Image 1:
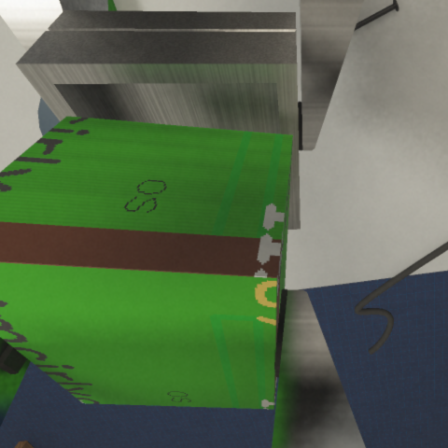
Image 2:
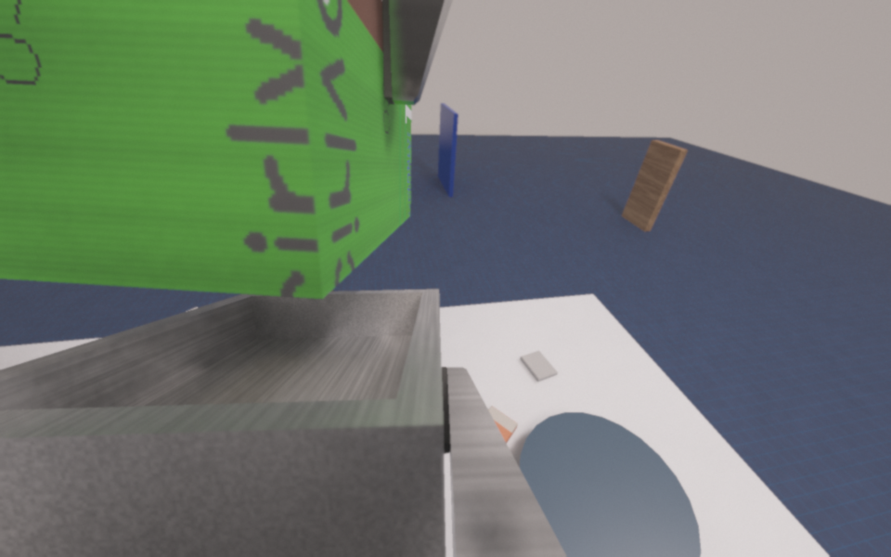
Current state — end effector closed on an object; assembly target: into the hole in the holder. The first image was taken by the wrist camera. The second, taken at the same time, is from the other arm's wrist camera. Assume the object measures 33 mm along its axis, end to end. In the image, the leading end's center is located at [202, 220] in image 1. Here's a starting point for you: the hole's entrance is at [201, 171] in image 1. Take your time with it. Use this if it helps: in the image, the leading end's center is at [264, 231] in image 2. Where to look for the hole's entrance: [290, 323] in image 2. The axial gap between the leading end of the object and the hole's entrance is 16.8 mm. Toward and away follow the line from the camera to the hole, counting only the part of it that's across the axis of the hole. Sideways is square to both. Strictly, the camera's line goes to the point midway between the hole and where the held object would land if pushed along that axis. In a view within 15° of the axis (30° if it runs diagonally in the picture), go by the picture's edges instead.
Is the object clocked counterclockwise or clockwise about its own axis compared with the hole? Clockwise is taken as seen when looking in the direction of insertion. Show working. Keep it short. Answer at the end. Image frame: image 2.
Across its leading end, its midline runs from [144, 224] to [386, 238]
Matched to the hole, that would run from [136, 226] to [388, 236]
So it's rolled about 4° clockwise
Answer: clockwise

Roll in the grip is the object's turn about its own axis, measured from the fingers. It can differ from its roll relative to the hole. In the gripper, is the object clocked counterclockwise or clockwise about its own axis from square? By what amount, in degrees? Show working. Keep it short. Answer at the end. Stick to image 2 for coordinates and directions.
Across its leading end, its midline runs from [144, 224] to [386, 238]
Square in the fingers, that would run from [136, 226] to [388, 236]
So it's rolled about 4° clockwise
Answer: clockwise, 4°

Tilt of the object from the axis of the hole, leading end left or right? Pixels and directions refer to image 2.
right

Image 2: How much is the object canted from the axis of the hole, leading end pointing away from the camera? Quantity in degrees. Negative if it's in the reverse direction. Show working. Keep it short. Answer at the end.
If it were straight, the object would be seen about 91° from end-on
It's seen about 79° from end-on
Its back end leans 91 - 79 = 12° towards the camera, so its leading end points away from the camera
Answer: 12
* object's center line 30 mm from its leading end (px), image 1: [158, 340]
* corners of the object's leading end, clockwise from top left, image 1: [67, 115], [292, 134], [284, 285], [142, 277]
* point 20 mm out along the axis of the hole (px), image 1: [188, 233]
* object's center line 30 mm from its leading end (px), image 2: [235, 25]
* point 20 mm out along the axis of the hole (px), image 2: [280, 212]
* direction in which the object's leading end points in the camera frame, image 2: [-0.05, 0.94, 0.33]
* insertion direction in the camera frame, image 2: [0.02, 0.99, 0.14]
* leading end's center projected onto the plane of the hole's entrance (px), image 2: [273, 324]
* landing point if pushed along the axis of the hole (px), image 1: [211, 170]

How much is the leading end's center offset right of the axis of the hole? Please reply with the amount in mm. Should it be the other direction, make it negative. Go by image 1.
2.5

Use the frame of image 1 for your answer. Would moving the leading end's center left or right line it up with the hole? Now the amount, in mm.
left, 2.5 mm
